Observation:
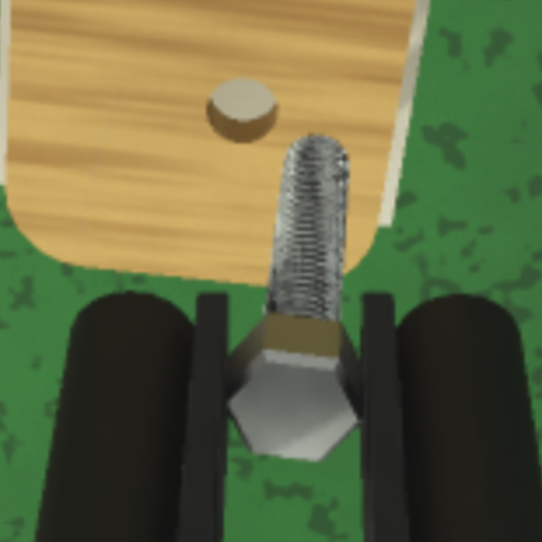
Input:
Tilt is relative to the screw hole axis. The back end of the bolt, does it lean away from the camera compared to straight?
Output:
Yes

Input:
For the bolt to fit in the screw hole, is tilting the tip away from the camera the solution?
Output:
Yes

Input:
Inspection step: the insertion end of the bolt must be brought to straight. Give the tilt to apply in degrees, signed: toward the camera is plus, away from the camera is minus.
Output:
-2°

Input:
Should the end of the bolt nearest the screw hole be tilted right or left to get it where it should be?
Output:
left

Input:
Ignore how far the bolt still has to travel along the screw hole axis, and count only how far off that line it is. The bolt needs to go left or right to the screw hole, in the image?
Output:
Left
